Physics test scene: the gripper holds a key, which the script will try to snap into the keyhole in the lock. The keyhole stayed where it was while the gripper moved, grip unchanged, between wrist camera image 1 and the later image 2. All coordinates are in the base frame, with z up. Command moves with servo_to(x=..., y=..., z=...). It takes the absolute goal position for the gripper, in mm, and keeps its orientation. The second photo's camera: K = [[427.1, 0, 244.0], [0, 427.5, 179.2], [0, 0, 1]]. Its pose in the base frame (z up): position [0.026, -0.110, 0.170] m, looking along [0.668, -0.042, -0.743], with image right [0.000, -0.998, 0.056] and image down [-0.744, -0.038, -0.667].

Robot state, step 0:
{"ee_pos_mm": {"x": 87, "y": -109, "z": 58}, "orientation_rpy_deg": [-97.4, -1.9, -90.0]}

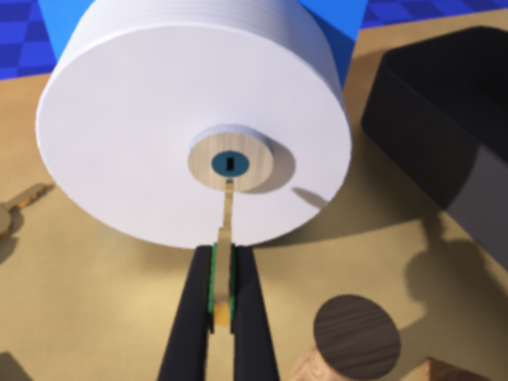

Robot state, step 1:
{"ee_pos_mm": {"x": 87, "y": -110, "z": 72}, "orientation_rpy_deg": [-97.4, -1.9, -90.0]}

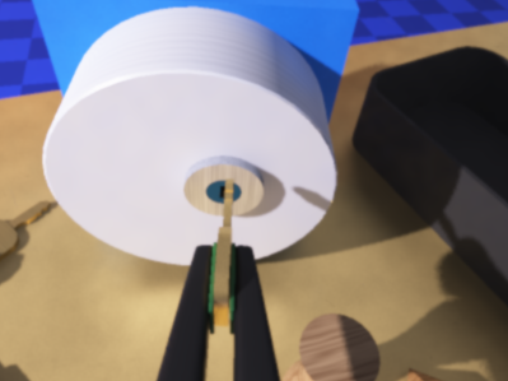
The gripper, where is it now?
{"x": 87, "y": -110, "z": 72}
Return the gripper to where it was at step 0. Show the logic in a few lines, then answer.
Now at {"x": 87, "y": -110, "z": 72}
Move by {"x": 0, "y": 1, "z": -14}
x: 87 + 0 = 87
y: -110 + 1 = -109
z: 72 - 14 = 58
Final answer: servo_to(x=87, y=-109, z=58)
